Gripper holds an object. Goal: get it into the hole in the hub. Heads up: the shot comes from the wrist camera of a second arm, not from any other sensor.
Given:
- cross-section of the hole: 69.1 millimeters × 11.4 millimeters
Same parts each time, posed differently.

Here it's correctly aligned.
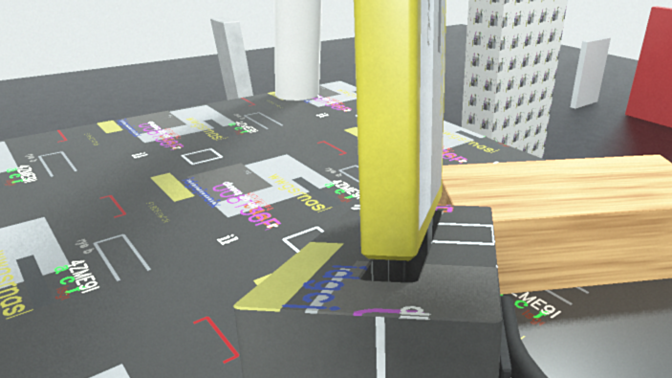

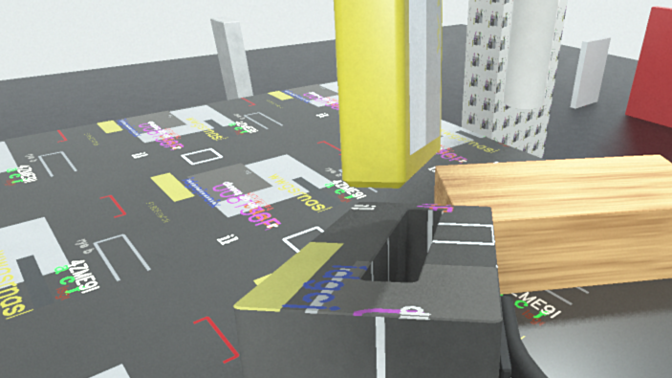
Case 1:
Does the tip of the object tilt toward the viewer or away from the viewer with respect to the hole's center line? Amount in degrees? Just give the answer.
0°

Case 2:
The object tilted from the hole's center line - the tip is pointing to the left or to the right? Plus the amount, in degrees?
1° right

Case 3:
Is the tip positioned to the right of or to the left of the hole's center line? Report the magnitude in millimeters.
1.5 mm left

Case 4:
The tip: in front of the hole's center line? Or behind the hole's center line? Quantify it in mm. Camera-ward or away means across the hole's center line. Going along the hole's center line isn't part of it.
9.3 mm in front
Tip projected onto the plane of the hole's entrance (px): [405, 245]
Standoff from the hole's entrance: 19.1 mm

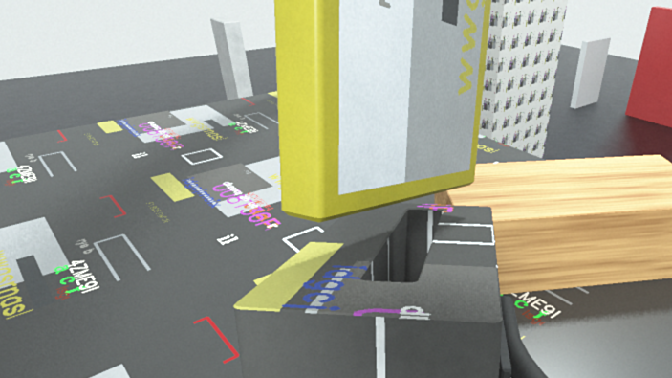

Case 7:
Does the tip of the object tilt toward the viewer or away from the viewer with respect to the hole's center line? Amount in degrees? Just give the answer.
0°

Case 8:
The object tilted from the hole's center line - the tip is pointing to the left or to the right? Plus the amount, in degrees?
3° left

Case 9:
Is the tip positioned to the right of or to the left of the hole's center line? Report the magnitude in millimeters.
3.4 mm left

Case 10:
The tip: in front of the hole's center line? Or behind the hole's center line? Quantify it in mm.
1.1 mm in front
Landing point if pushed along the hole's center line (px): [397, 236]
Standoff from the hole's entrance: 10.3 mm

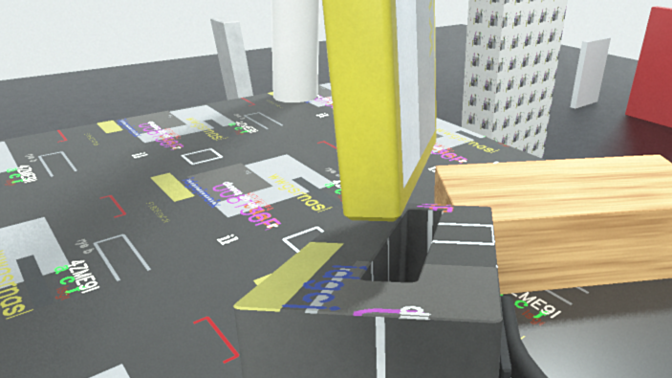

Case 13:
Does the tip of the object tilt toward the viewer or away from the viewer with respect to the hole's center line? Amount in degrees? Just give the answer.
7° away

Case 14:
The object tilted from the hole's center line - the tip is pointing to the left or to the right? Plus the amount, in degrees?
2° right

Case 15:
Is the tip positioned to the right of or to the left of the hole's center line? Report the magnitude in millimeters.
2.5 mm left

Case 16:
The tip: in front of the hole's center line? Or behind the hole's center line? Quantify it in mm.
2.0 mm in front
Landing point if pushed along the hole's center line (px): [401, 237]
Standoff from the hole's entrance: 16.3 mm
